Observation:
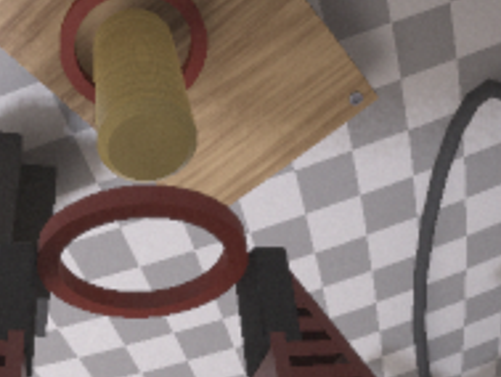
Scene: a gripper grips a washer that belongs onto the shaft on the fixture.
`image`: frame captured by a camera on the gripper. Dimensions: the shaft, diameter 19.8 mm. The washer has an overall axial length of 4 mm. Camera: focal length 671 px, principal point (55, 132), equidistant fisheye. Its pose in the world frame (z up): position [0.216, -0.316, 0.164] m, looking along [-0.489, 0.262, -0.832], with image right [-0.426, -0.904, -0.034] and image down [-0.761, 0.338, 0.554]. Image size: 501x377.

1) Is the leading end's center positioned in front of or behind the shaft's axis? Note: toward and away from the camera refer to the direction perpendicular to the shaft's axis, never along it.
Behind

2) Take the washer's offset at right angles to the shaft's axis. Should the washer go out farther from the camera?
No

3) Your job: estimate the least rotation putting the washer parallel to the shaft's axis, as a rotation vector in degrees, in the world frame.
[6, 11, 0]

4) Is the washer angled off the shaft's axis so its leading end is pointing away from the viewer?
No

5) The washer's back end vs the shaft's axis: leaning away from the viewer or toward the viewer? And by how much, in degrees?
12.3° away

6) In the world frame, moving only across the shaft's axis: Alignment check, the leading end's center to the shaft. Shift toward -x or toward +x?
+x

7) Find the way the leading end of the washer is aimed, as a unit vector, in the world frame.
[0.19, -0.10, -0.98]

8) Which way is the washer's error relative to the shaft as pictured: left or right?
Left

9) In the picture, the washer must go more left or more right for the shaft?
More right

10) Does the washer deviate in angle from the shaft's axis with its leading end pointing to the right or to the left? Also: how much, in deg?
2.4° right

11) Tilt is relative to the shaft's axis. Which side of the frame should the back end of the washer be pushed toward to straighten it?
Right
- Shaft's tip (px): (148, 148)
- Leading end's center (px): (142, 249)
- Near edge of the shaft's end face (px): (144, 113)
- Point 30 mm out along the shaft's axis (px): (162, 258)
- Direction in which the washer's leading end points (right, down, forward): [0.04, -0.72, 0.69]
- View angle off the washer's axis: 56.2°
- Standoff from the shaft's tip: 19.0 mm
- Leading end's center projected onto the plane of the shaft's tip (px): (135, 183)
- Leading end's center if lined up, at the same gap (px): (157, 212)
